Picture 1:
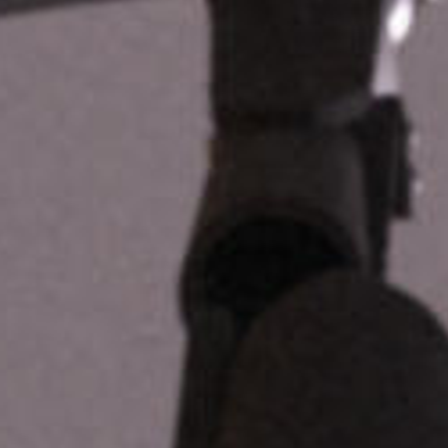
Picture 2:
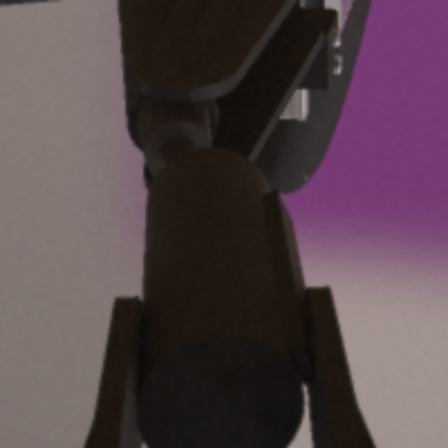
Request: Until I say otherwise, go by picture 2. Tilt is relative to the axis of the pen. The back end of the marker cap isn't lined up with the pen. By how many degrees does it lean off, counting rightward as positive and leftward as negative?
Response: -4°
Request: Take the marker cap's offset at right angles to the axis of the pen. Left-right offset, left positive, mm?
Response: -3.5 mm
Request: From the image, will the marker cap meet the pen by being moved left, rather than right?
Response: Yes
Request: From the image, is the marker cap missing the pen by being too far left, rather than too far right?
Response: No
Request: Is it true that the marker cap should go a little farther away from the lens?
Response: Yes
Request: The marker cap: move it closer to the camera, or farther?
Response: Farther
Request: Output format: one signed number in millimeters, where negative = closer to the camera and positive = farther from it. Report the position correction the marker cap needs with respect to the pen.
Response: 6.7
